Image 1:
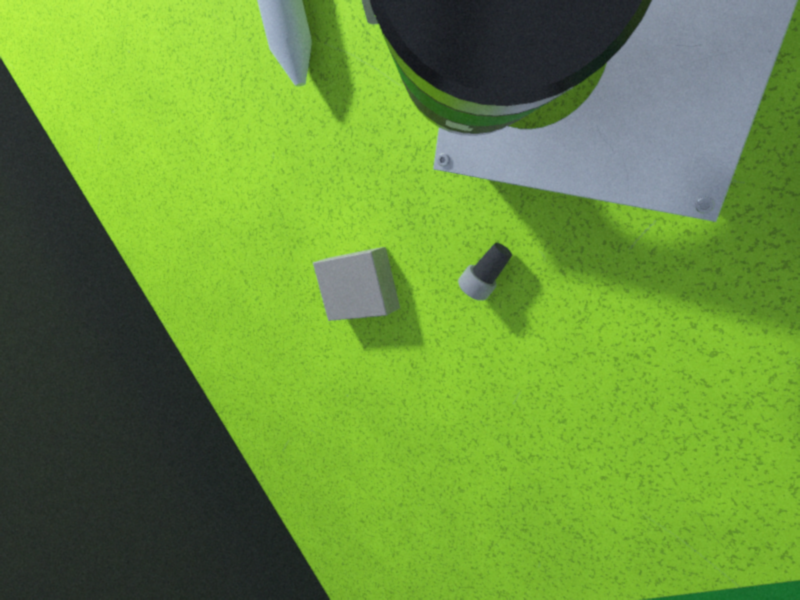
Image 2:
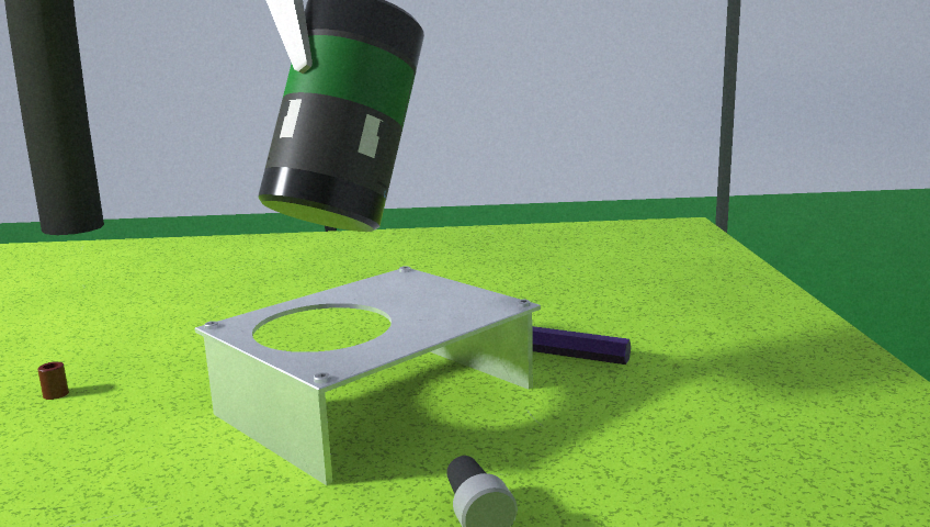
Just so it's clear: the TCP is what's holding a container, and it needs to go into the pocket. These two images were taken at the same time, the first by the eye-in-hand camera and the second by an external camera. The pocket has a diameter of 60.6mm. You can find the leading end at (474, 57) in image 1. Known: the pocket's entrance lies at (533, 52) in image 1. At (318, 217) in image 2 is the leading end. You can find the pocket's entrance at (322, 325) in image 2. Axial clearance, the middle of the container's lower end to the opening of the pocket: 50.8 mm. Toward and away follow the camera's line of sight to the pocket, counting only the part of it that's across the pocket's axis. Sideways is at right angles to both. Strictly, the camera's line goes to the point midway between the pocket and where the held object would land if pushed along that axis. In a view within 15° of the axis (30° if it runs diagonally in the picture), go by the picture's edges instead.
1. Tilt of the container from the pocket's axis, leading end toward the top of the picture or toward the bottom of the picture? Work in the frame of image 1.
Down
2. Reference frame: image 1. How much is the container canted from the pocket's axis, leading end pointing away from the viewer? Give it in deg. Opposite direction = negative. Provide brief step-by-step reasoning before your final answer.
Leading end at (474, 57)
50 mm back along its center line: (490, 10)
If it were straight, that would be at (397, 28)
The difference has a component of 69.7 px toward the viewer
At about 3.57 px/mm, that's 69.7 / 3.57 = 19.5 mm
Its tail end leans asin(19.5 / 50) = 23° that way, so its leading end points away from the viewer
Answer: 23
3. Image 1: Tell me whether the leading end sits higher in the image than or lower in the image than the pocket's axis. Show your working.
Leading end at (474, 57), pocket at (533, 52)
Gap along the axis ≈ 50.8 mm
Pushed straight in, it lands at (521, 74)
Its miss has a component of 25.2 px toward the bottom of the picture
Scale that way ≈ 2.72 px/mm
Offset = 25.2 / 2.72 = 9.3 mm
Answer: Lower
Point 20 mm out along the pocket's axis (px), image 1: (518, 44)
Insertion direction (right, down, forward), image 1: [0.52, -0.27, 0.81]
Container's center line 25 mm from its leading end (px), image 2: (332, 159)
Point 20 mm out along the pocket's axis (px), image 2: (318, 282)
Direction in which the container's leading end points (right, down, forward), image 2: [-0.21, 0.97, -0.11]
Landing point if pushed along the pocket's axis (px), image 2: (328, 332)
